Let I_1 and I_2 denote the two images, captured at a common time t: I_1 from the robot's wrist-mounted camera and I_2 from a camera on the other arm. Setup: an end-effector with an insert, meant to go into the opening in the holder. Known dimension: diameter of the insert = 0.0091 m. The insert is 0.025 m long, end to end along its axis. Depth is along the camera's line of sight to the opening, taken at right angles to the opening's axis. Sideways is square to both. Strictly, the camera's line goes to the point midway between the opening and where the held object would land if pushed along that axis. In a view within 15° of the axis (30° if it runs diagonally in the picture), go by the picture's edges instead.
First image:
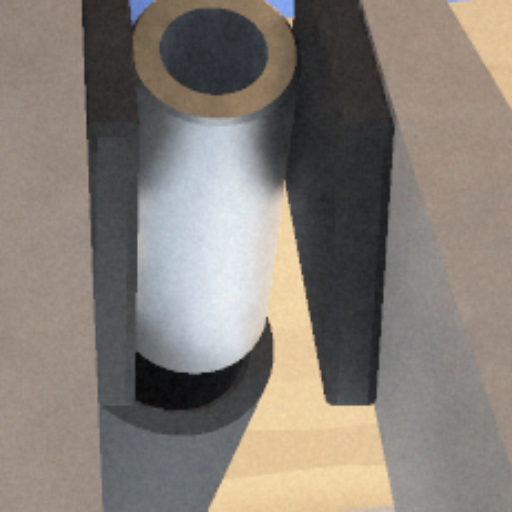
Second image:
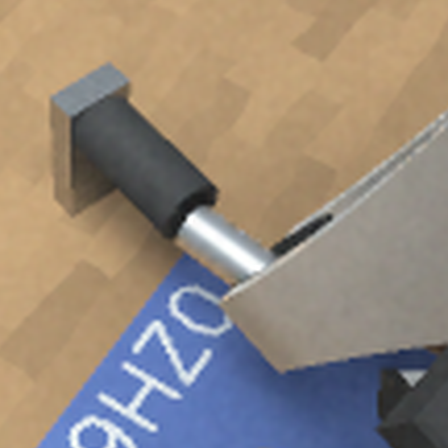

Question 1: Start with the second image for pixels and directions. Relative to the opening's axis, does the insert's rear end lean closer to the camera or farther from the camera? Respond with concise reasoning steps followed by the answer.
Tip at [192, 225]
10 mm back along its center line: [236, 257]
If it were straight, that would be at [230, 263]
The difference has a component of 1.5 px farther from the camera
At about 2.0 px/mm, that's 1.5 / 2.0 = 0.8 mm
Its rear end leans asin(0.8 / 10) = 5° that way, so its tip points closer to the camera
Answer: farther

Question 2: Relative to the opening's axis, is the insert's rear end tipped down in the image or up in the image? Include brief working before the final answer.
Tip at [192, 225]
10 mm back along its center line: [236, 257]
If it were straight, that would be at [230, 263]
The difference has a component of 8.0 px up in the image
At about 5.77 px/mm, that's 8.0 / 5.77 = 1.4 mm
Its rear end leans asin(1.4 / 10) = 8° that way, so its tip points down in the image
Answer: up
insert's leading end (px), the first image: [190, 304]
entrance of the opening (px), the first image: [168, 335]
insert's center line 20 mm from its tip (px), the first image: [208, 106]
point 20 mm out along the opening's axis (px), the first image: [242, 145]
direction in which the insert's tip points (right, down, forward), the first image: [0.00, 0.70, 0.71]
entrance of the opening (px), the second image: [191, 212]
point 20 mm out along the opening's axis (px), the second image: [268, 288]
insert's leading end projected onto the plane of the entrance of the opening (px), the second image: [186, 219]
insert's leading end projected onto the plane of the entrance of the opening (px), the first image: [184, 319]

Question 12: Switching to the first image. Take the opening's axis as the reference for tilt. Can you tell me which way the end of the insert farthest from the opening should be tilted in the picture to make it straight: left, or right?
Right

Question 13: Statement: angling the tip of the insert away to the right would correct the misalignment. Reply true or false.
false
